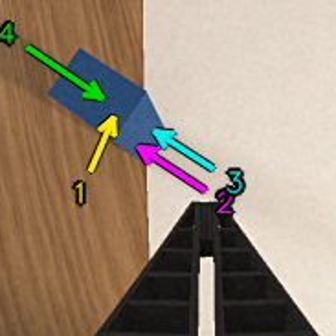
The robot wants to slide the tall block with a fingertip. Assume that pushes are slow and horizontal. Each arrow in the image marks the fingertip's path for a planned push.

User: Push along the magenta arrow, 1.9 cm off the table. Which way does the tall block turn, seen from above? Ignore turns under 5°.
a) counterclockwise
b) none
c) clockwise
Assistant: c
